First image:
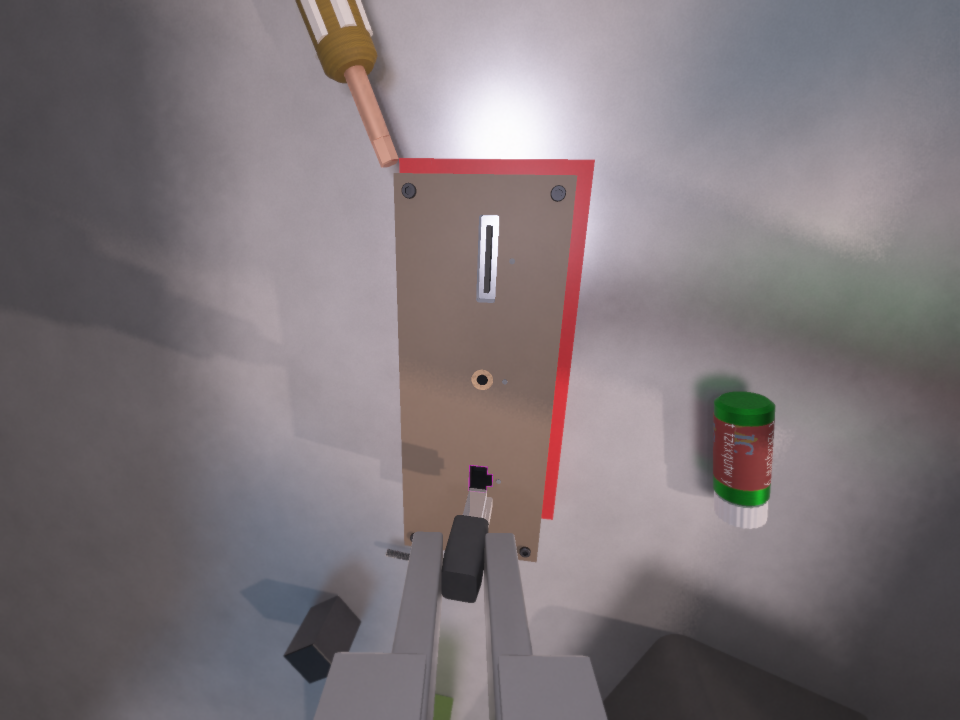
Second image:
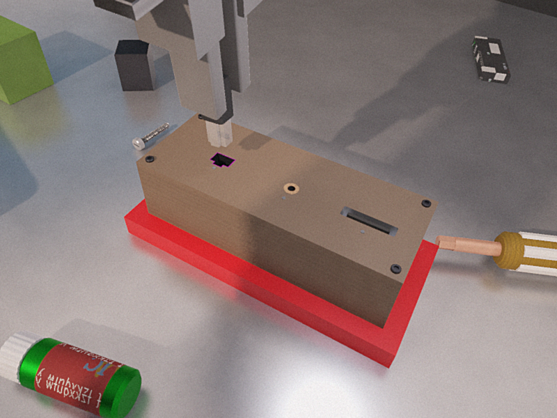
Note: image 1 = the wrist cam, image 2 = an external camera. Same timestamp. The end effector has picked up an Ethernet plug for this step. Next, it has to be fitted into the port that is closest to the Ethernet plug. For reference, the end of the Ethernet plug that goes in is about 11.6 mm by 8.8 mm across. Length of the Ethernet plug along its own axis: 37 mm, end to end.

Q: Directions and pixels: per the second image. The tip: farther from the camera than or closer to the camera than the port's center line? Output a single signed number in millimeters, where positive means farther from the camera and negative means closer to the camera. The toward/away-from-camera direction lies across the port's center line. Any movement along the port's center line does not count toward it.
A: -1.7
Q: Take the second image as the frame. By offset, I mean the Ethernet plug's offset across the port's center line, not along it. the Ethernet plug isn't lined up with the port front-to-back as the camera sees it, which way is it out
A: forward, toward the camera
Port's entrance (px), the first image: (478,479)
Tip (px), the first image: (478,500)
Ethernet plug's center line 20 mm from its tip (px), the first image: (469,541)
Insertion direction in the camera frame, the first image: [0.14, -0.31, 0.94]
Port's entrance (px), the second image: (222,159)
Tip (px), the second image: (220,141)
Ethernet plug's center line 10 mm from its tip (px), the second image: (218,125)
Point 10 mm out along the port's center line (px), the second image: (221,145)
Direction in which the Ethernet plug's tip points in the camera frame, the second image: [0.01, 0.74, 0.67]
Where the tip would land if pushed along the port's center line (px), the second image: (221,161)
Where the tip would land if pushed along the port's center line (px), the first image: (482,478)
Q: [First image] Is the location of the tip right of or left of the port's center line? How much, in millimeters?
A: 1.6 mm right
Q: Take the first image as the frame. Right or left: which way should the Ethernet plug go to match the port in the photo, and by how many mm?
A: Left, 1.6 mm
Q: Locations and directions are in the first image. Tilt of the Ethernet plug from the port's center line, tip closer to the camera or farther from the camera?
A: Closer
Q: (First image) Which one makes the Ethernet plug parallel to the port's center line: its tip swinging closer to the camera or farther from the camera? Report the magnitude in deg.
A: 5.1° farther
